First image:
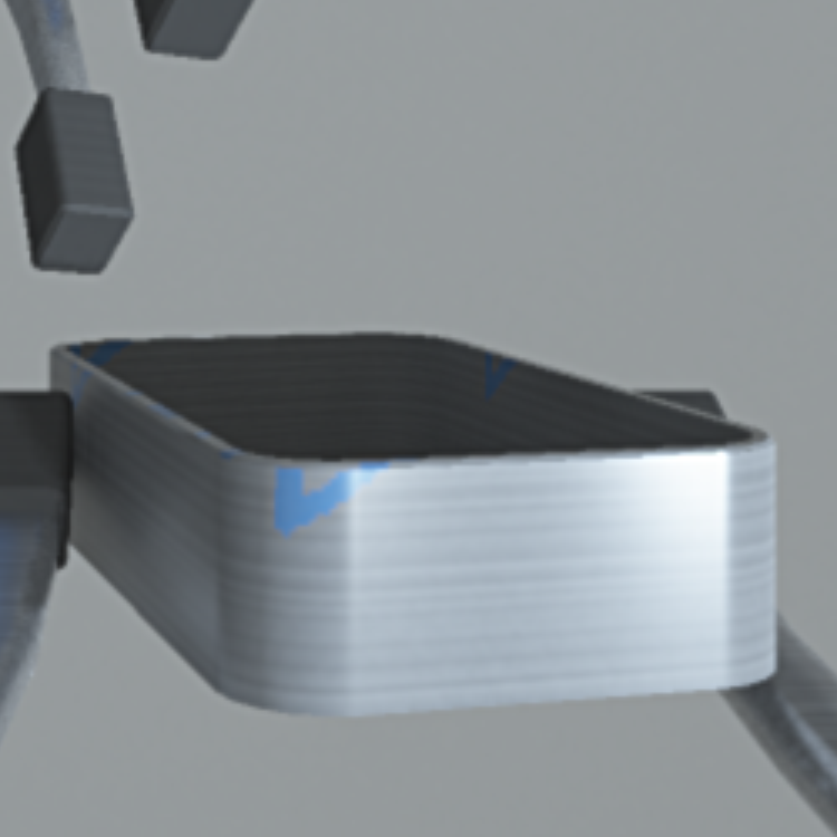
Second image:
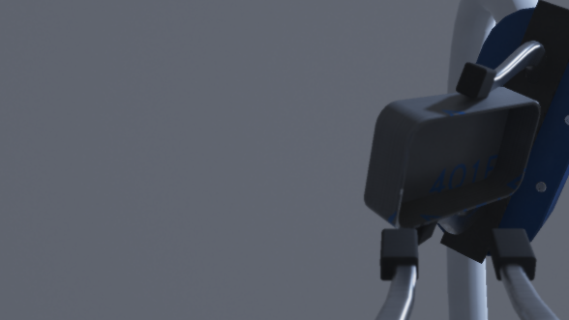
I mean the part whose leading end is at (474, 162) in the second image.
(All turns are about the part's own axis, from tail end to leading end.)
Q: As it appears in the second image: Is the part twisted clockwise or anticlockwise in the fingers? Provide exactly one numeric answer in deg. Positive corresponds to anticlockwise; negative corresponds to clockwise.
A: 14
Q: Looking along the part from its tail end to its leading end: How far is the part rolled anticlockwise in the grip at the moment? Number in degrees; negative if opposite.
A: -14
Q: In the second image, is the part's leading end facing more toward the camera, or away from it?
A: toward
